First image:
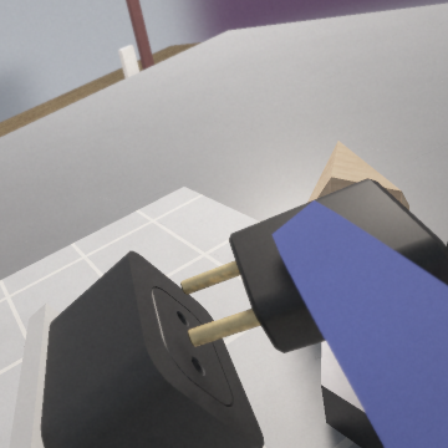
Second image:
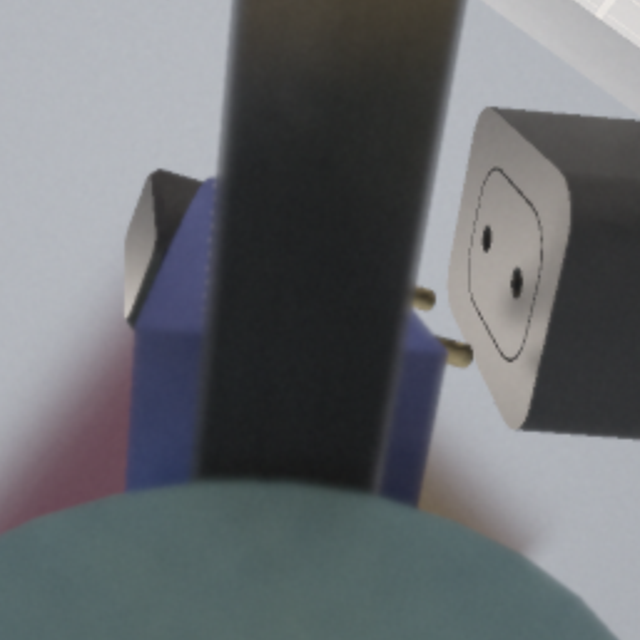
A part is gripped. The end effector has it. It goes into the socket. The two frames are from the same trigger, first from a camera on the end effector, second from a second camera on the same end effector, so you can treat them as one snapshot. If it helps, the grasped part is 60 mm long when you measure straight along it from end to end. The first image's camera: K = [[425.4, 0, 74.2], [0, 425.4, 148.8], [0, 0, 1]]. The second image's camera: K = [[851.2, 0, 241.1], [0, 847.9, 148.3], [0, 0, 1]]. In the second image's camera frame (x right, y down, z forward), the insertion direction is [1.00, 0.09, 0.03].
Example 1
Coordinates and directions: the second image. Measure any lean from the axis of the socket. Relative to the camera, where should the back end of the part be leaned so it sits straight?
Away from the camera
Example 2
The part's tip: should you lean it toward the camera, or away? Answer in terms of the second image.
toward
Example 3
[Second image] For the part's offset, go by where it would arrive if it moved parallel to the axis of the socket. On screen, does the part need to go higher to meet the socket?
Yes
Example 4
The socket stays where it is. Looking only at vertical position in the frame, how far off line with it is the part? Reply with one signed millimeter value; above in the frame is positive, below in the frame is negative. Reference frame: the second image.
-13 mm
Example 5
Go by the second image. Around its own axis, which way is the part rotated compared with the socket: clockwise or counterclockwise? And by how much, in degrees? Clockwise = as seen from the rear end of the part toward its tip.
clockwise, 0.9 degrees
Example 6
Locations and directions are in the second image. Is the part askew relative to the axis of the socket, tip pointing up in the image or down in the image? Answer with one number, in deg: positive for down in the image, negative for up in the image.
10.3
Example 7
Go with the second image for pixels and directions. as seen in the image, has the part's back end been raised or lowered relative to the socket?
it's been raised.
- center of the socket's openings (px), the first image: (190, 340)
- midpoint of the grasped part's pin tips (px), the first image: (186, 311)
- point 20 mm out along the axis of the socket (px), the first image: (240, 301)
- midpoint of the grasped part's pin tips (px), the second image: (448, 327)
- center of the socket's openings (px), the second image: (500, 259)
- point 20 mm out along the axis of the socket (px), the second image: (394, 250)
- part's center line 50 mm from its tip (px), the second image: (195, 256)
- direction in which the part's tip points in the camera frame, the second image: [0.93, 0.29, 0.24]
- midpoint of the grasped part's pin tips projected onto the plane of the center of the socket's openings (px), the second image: (495, 331)
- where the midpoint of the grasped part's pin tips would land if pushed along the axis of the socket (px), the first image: (164, 329)
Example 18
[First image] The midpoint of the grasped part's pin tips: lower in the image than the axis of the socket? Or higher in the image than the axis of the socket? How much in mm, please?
higher, 7 mm
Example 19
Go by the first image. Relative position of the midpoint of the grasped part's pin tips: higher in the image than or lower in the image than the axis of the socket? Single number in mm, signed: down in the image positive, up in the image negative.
-7
